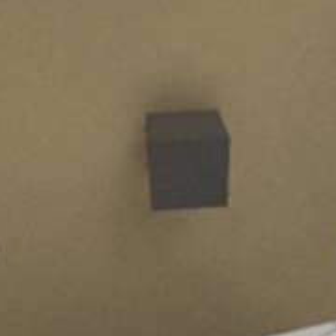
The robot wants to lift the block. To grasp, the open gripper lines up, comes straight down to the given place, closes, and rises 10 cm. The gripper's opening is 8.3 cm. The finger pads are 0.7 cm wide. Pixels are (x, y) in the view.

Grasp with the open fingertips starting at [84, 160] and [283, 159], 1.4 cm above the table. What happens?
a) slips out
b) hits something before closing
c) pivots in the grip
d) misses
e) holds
e
